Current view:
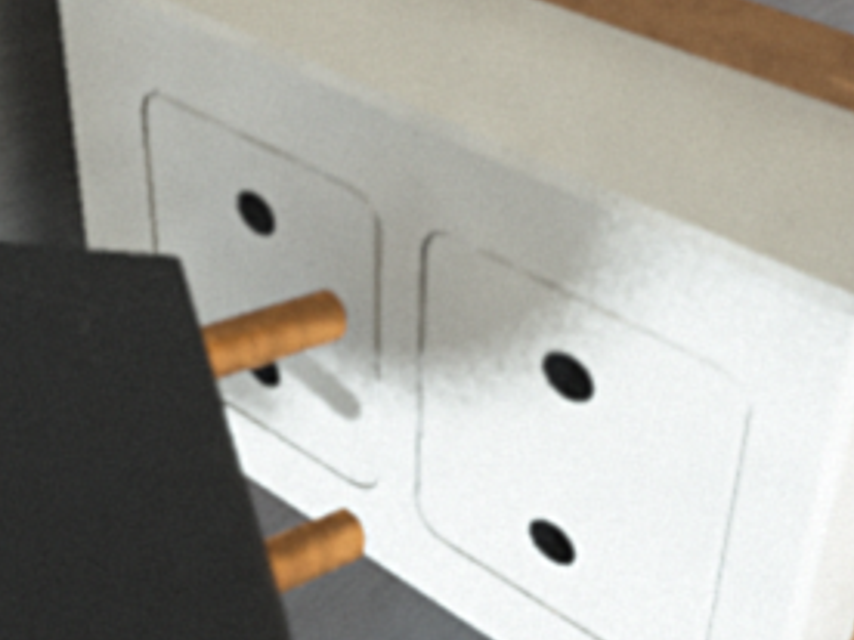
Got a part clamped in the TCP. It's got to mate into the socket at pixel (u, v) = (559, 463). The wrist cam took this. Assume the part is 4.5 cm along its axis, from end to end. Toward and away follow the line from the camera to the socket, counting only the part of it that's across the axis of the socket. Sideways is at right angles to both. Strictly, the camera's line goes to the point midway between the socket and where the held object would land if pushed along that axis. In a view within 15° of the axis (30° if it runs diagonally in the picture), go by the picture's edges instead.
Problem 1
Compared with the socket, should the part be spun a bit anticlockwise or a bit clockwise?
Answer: clockwise
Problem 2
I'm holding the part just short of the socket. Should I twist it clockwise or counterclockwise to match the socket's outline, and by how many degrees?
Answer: Clockwise, 21 degrees.
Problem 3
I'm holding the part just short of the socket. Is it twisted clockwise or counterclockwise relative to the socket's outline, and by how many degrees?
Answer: Counterclockwise, 21 degrees.
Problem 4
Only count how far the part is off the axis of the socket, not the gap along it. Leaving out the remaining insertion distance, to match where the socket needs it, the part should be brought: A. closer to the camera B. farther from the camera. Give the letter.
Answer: A
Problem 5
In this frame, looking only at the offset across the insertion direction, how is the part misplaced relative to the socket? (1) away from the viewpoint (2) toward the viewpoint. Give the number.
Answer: 1
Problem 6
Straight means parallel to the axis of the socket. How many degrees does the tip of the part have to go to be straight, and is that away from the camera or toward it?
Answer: 3°, toward the camera
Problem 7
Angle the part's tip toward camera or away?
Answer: toward
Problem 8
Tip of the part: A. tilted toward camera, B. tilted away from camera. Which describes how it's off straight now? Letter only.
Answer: B
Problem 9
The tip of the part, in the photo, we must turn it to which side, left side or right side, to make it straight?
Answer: left
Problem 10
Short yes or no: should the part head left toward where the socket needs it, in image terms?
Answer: No
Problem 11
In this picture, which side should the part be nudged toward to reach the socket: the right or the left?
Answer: It should be nudged toward the right.
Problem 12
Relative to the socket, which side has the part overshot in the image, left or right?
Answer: Left
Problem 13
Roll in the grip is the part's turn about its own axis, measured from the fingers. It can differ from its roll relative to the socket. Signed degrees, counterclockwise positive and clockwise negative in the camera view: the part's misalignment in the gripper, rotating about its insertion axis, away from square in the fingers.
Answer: 21°
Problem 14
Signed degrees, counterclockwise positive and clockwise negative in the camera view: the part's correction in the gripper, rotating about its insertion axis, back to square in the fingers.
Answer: -21°
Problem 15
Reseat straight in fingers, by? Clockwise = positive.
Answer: +21°
